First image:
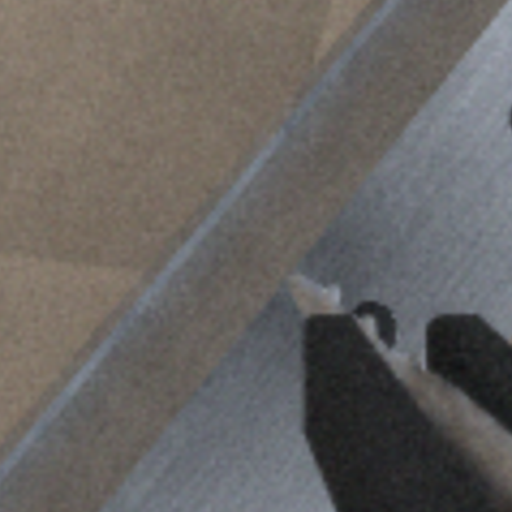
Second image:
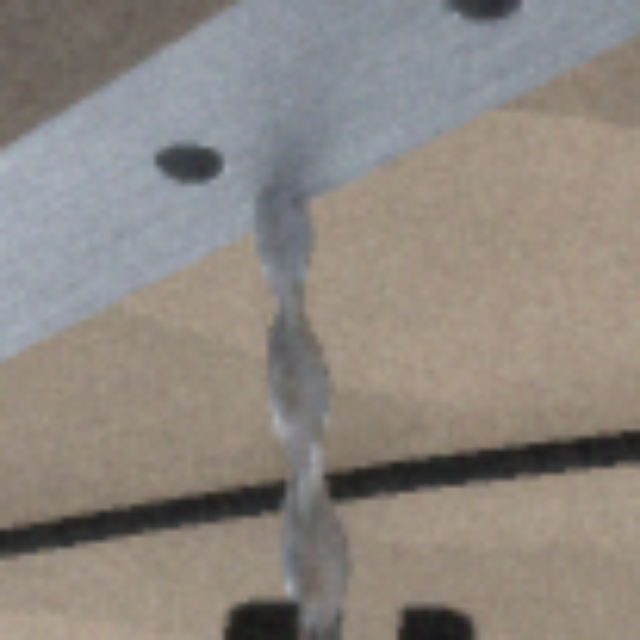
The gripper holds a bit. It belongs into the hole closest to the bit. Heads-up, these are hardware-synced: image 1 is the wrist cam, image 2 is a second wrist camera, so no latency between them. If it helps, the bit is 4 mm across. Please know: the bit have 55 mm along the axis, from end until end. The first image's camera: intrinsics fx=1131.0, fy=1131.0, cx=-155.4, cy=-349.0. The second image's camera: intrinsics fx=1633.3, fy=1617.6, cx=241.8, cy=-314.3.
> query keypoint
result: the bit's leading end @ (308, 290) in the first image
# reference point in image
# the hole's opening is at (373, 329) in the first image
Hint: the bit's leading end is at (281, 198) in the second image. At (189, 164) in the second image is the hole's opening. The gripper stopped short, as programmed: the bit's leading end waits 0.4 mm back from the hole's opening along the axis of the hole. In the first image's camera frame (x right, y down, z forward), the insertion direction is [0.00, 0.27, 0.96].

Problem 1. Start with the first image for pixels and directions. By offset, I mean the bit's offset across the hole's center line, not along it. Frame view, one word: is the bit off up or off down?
up

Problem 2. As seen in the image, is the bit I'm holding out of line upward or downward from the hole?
upward

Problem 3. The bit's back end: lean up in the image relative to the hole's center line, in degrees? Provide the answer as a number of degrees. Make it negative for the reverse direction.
1

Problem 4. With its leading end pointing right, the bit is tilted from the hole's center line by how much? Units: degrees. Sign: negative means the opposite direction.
7

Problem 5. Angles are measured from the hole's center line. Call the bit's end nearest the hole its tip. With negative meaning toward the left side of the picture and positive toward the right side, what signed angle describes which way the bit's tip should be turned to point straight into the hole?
-7°
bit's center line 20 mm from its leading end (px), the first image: (379, 356)
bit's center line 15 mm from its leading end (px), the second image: (303, 425)
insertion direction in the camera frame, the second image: [0.05, -0.67, 0.74]
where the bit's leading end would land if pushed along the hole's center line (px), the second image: (281, 193)
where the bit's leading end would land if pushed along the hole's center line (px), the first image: (307, 289)
